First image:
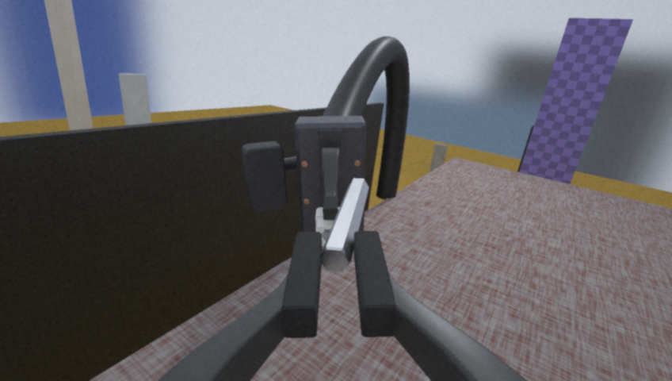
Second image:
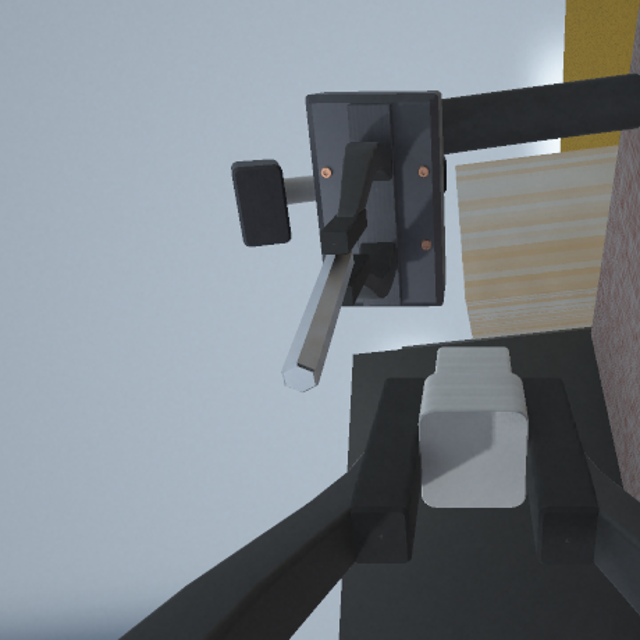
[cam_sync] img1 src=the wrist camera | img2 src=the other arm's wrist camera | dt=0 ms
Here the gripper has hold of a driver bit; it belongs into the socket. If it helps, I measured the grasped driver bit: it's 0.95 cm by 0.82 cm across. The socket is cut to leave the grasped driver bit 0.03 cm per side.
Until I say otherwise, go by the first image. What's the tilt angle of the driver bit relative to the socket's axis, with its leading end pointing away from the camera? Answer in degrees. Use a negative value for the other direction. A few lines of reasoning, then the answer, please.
Leading end at (358,186)
50 mm back along its center line: (342,235)
If it were straight, that would be at (370,241)
The difference has a component of 5.7 px towards the camera
At about 2.66 px/mm, that's 5.7 / 2.66 = 2.1 mm
Its tail end leans asin(2.1 / 50) = 2° that way, so its leading end points away from the camera
So: 2

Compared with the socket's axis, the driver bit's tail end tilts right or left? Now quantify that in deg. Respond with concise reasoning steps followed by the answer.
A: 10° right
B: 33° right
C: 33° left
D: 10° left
Leading end at (358,186)
50 mm back along its center line: (342,235)
If it were straight, that would be at (370,241)
The difference has a component of 27.1 px left
At about 3.04 px/mm, that's 27.1 / 3.04 = 8.9 mm
Its tail end leans asin(8.9 / 50) = 10° that way, so its leading end points right
So: D

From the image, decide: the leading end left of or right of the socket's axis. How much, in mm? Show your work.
Leading end at (358,186), socket at (329,236)
Gap along the axis ≈ 28.2 mm
Pushed straight in, it lands at (355,168)
Its miss has a component of 29.6 px right
Scale that way ≈ 1.75 px/mm
Offset = 29.6 / 1.75 = 16.9 mm
So: right, 16.9 mm

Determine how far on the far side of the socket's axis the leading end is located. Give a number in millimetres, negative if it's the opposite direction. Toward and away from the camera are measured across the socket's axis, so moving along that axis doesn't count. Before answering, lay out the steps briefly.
The first image: leading end at (358,186), socket at (329,236)
The second image: leading end at (299,379), socket at (473,382)
Let g be the gap along the axis, d the offset away from the first image's camera, and s the offset to the right in the first image
s ≈ 16.9 mm
In the first image it looks -23.3 mm out along the axis: 0.49 g + 0.87 d - 0.07 s = -23.3
In the second image it looks -42.4 mm across the axis (right is positive): 1.0 d - 0.05 s = -42.4
Solving: g = 28.6 mm, d = -41.6 mm
So: -41.6

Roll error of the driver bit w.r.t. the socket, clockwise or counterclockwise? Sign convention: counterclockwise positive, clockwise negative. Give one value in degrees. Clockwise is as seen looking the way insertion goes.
0

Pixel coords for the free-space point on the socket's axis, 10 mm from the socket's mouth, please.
(329,245)

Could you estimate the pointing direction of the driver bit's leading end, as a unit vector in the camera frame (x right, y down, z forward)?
[0.17, -0.34, 0.93]

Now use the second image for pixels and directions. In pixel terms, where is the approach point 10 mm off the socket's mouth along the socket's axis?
(473,358)

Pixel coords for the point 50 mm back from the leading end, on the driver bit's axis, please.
(333,278)

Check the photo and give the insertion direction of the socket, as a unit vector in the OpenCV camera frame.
[-0.01, 0.37, -0.93]

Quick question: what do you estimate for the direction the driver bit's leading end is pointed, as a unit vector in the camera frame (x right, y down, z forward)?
[0.02, 0.53, -0.85]

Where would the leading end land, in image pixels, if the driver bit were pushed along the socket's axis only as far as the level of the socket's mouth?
(260,448)
